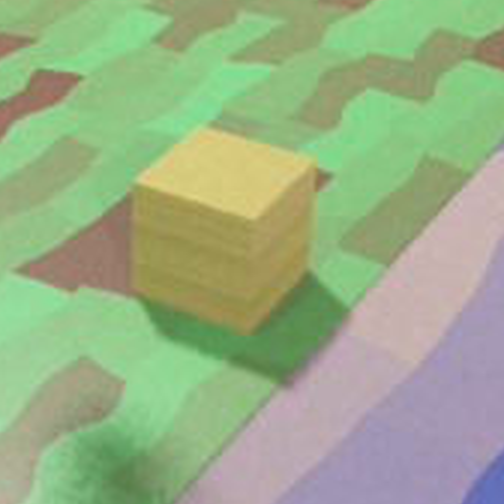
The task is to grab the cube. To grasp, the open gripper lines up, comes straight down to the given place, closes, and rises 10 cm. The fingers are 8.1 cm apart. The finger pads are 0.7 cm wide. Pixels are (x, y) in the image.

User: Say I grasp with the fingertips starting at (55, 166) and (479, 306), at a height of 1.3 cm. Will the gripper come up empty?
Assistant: No.
